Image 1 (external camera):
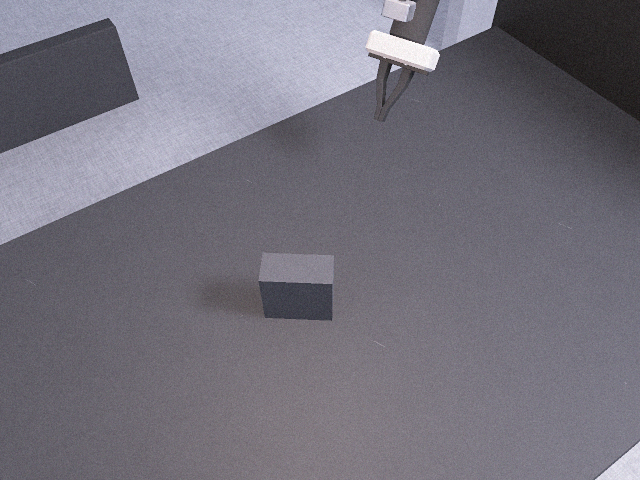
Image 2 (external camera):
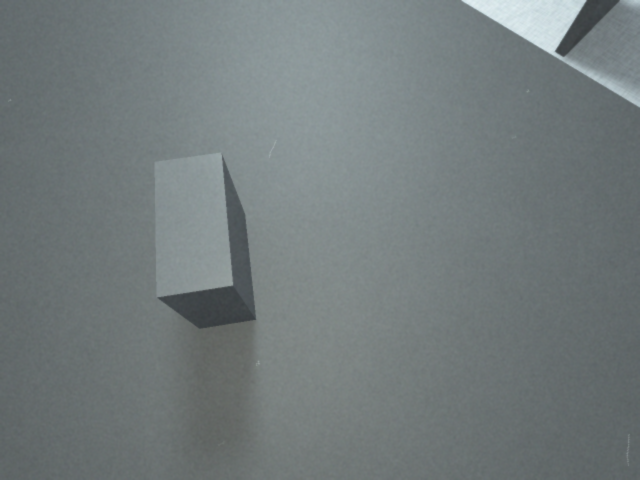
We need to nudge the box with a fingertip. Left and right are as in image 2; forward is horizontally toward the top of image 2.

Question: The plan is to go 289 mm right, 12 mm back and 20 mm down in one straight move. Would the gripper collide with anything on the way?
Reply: No.
